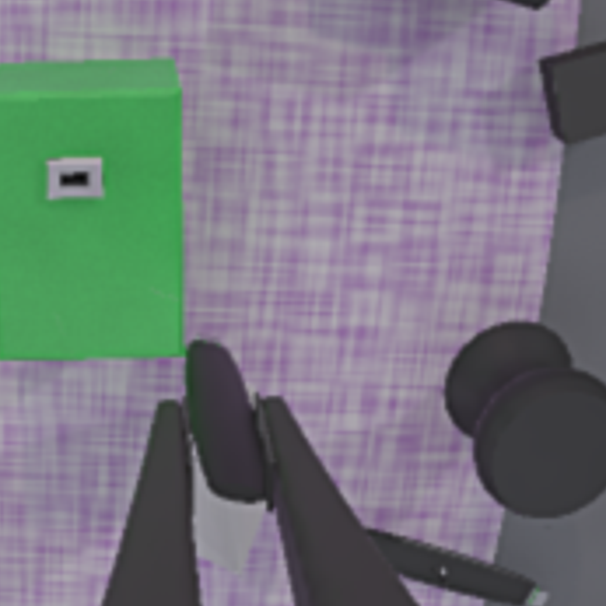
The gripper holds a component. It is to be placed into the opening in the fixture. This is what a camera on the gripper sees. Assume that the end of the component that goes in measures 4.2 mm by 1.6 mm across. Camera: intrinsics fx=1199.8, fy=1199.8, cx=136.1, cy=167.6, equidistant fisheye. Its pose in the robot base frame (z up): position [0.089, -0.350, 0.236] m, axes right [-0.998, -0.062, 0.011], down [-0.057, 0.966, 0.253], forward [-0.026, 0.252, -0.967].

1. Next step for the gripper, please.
Swing the component's tail end 3° away from the camera, pivoting on its tip. Turn it 15° counterclockwise, as seen from its tail end. Shift the component 21.8 mm left and 27.6 mm towards the camera. Then slide it straight in.
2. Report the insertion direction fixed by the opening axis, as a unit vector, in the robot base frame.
[0.00, 0.00, -1.00]
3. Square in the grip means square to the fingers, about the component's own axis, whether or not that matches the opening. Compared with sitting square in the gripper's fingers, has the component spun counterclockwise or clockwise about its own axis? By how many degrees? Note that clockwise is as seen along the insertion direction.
Hard to tell from this view: somewhere between 22° clockwise and 13° counterclockwise. I'd look again from closer, or from another side.
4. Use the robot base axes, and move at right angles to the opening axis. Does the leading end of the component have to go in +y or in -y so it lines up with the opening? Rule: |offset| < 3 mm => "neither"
-y
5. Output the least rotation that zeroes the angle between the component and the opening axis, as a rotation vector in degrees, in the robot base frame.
[-3, 0, 0]
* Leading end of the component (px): [207, 338]
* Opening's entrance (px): [74, 179]
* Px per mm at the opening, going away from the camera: 5.6
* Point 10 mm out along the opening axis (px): [72, 195]
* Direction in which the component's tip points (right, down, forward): [-0.01, -0.21, 0.98]
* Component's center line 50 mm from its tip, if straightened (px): [230, 479]
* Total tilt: 3°
